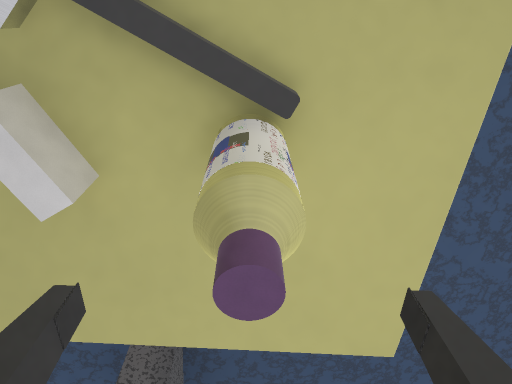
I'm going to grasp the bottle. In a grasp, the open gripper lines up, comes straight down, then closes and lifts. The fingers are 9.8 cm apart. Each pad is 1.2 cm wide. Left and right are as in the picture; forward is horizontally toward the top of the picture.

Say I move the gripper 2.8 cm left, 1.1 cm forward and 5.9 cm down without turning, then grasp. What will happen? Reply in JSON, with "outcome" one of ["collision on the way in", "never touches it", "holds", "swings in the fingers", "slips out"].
{"outcome": "never touches it"}

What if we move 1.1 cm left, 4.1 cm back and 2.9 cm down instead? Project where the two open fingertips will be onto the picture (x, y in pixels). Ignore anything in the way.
(107, 321) and (335, 324)

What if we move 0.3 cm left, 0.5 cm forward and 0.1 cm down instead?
(69, 282) and (394, 287)

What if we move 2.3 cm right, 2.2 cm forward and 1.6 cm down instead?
(163, 207) and (470, 213)

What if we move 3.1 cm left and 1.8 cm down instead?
(14, 261) and (296, 265)

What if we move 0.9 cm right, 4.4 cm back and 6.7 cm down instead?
(172, 269) and (357, 272)

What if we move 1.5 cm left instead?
(31, 297) and (353, 302)

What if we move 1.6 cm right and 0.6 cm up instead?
(131, 311) and (466, 315)

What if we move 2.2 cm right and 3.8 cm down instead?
(178, 228) and (420, 233)
